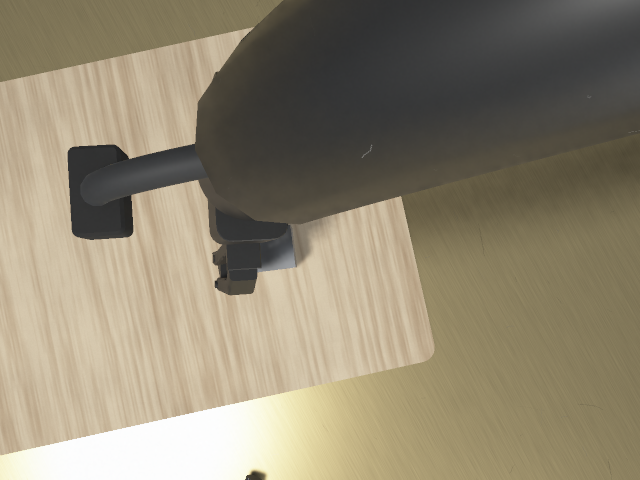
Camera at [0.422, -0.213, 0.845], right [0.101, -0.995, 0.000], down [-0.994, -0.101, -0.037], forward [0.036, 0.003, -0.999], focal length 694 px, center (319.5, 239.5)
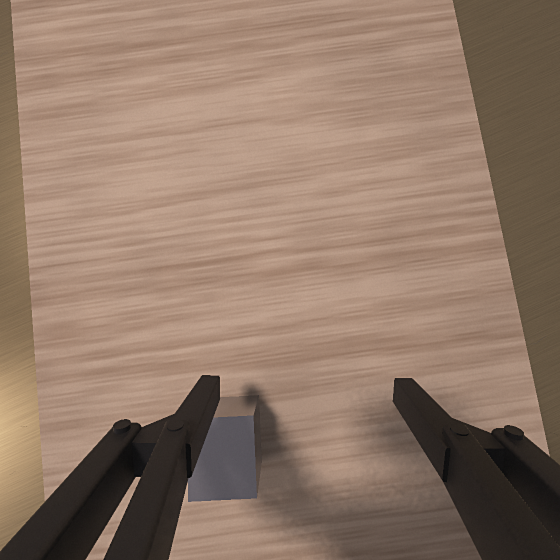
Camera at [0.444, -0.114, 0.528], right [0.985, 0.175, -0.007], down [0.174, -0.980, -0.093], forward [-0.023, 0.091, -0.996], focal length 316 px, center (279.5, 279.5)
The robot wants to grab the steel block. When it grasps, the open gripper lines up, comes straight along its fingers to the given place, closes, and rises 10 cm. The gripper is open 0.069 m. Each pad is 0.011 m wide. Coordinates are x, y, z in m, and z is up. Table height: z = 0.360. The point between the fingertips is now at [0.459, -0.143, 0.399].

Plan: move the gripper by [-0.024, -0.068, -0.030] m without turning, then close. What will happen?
The fingers miss it, and close on air.
